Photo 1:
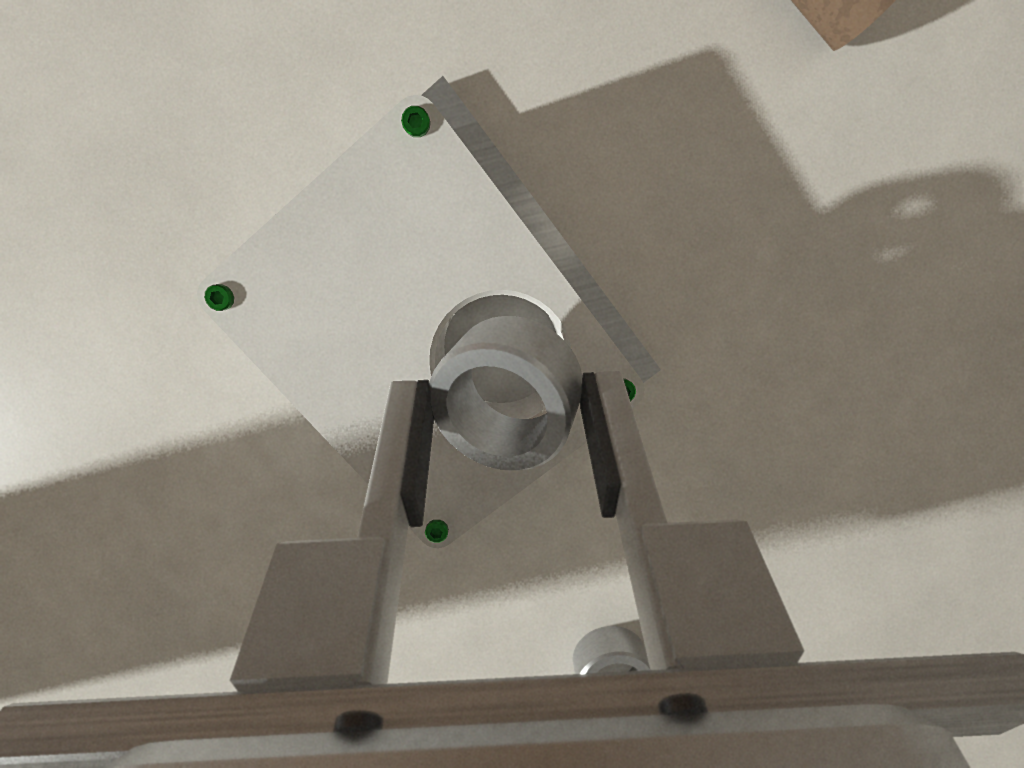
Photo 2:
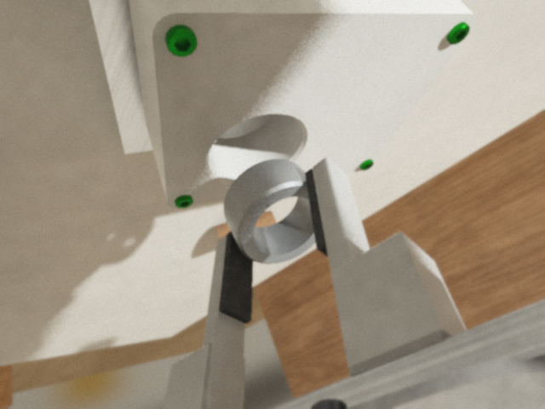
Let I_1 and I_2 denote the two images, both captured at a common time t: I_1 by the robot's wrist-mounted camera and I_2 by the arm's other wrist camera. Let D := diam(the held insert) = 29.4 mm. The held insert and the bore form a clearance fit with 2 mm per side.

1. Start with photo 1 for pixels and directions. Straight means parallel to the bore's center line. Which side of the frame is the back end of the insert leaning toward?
Left
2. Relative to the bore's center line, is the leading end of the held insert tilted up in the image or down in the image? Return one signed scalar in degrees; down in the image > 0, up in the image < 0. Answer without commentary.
-16
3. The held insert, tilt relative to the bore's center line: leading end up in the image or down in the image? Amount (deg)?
Up, 16 degrees
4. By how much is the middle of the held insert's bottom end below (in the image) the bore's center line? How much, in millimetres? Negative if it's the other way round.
0.4
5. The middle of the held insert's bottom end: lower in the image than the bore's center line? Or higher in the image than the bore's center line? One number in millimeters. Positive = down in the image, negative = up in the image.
0.4
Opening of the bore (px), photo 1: [501, 362]
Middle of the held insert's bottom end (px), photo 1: [516, 379]
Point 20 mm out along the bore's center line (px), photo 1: [501, 380]
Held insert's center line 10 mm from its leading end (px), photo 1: [502, 402]
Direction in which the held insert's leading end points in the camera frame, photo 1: [0.29, -0.48, 0.83]
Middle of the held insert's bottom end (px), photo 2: [268, 200]
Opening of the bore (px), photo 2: [258, 153]
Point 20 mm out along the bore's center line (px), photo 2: [280, 203]
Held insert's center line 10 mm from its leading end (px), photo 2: [281, 218]
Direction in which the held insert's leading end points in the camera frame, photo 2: [-0.40, -0.55, 0.73]
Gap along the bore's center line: 17.1 mm
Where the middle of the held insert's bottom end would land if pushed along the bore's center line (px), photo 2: [250, 159]
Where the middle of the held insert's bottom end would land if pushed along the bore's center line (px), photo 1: [514, 363]
